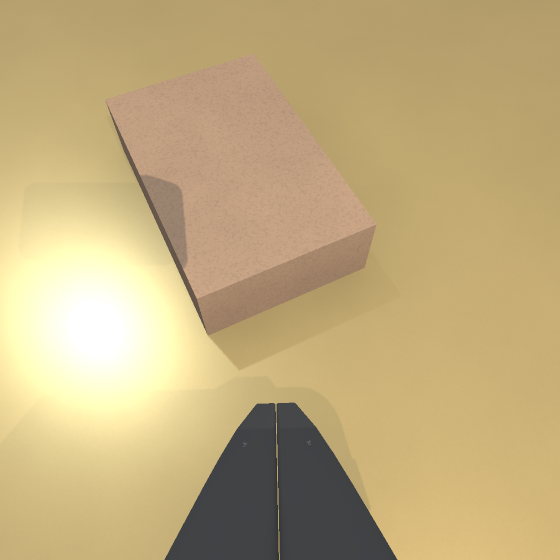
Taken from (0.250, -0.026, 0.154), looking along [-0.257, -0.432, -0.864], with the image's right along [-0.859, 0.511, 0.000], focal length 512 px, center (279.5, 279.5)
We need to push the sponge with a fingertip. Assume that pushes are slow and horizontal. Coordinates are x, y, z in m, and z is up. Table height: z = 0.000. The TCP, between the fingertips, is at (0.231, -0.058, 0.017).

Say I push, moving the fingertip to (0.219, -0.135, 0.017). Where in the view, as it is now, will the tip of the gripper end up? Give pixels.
(190, 202)

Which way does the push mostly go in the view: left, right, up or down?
up

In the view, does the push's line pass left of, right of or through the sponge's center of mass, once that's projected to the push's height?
Left of it

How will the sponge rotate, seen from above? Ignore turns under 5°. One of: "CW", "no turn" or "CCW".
CW

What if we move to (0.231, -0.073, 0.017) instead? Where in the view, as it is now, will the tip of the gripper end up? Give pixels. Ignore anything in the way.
(249, 371)

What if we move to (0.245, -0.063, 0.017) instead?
(223, 426)

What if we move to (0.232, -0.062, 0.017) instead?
(267, 405)
